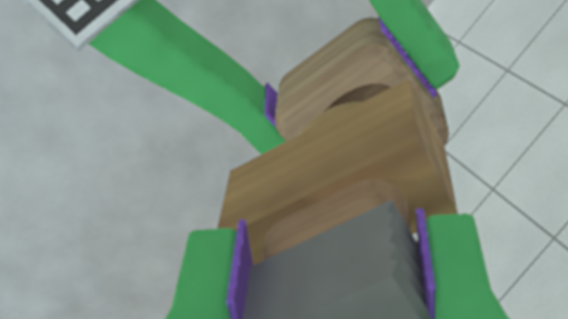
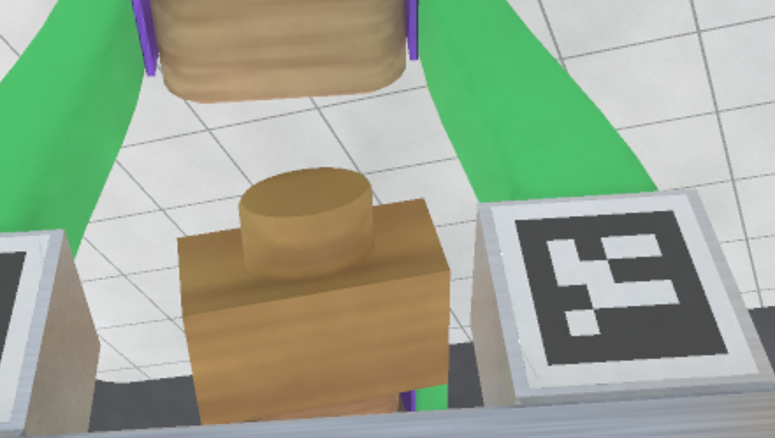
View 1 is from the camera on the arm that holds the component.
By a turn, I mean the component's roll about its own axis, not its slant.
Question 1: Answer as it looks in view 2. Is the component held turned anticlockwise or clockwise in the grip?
Clockwise
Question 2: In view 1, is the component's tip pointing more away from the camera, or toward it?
Away
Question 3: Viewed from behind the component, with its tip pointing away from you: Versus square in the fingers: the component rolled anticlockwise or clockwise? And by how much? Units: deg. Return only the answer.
25° anticlockwise
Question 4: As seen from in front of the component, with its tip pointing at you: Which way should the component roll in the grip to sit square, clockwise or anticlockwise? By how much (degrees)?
25° anticlockwise
